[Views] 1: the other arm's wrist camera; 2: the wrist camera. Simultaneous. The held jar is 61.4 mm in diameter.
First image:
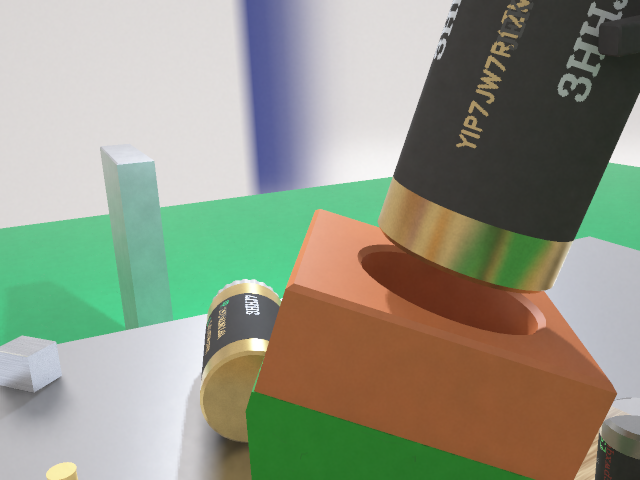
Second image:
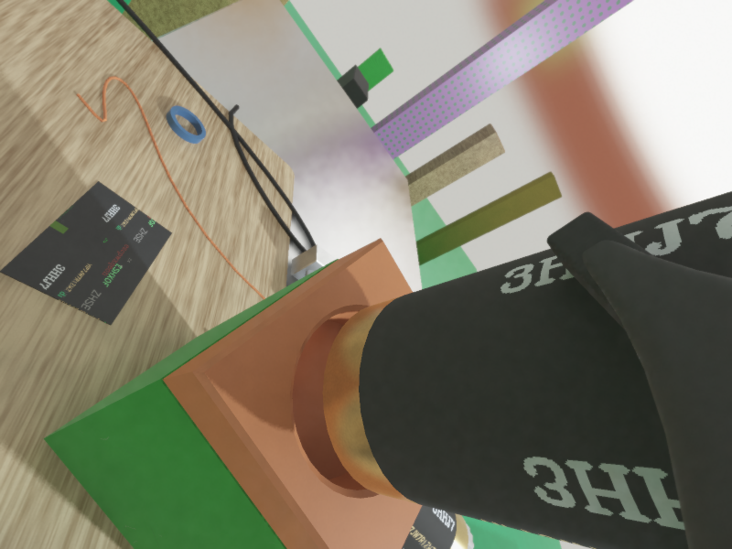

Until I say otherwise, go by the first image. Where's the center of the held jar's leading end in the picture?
[461, 254]
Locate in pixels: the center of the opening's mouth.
[450, 284]
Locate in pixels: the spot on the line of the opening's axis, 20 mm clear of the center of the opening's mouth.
[471, 231]
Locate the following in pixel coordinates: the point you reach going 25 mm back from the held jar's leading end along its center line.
[489, 184]
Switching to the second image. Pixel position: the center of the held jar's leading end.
[392, 391]
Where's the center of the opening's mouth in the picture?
[370, 392]
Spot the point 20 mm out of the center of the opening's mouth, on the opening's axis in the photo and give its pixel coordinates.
[410, 390]
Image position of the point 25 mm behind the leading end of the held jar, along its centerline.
[452, 388]
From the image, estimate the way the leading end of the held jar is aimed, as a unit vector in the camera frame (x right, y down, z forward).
[-0.66, 0.28, 0.70]
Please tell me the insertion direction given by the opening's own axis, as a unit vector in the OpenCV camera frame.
[-0.66, 0.28, 0.70]
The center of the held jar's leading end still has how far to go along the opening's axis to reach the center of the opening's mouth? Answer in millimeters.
11.6 mm
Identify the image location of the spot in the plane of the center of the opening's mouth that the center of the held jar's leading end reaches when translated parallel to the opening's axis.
[370, 392]
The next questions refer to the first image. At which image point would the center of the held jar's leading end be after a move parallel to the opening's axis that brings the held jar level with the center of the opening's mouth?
[450, 284]
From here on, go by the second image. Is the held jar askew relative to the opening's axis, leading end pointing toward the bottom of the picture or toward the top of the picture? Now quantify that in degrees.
0°
